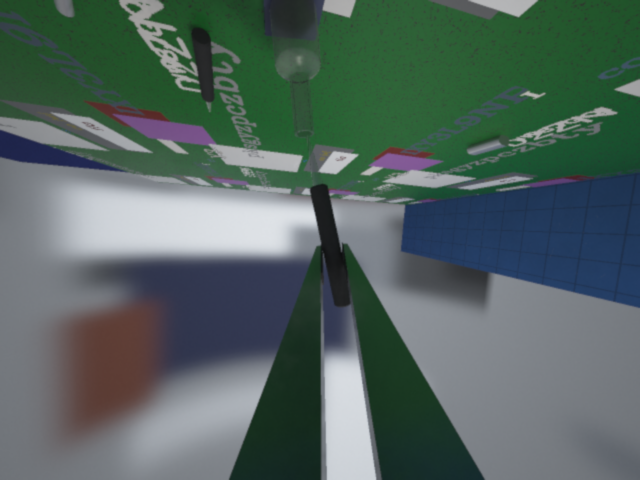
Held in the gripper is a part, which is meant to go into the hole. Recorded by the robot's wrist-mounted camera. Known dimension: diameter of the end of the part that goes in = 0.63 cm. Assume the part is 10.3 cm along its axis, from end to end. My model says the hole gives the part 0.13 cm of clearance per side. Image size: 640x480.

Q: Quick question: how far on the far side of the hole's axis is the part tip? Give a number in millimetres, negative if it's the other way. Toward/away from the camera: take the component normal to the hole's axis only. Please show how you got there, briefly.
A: Tip at (307, 135), hole at (304, 134)
Gap along the axis ≈ 2.5 mm
Pushed straight in, it lands at (306, 131)
Its miss has a component of 2.8 px nearer to the camera
Scale that way ≈ 0.7 px/mm
Offset = 2.8 / 0.7 = 4.0 mm
Final answer: -4.0
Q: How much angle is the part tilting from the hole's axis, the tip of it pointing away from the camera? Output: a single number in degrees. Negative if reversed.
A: 3
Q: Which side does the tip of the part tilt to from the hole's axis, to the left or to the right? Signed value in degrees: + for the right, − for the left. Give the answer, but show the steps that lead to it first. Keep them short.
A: Tip at (307, 135)
50 mm back along its center line: (325, 218)
If it were straight, that would be at (315, 220)
The difference has a component of 10.1 px to the right
At about 1.64 px/mm, that's 10.1 / 1.64 = 6.2 mm
Its back end leans asin(6.2 / 50) = 7° that way, so its tip points to the left
Final answer: -7
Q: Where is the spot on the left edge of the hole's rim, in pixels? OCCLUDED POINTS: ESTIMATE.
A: (297, 134)
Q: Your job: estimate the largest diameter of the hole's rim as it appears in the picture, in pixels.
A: 15
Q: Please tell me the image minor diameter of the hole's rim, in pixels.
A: 6
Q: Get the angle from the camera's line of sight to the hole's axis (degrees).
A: 69
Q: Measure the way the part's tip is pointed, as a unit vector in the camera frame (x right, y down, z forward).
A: [-0.21, -0.98, -0.05]
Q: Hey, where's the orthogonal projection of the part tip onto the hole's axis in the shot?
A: (304, 138)
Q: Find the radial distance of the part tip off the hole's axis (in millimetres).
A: 4.3
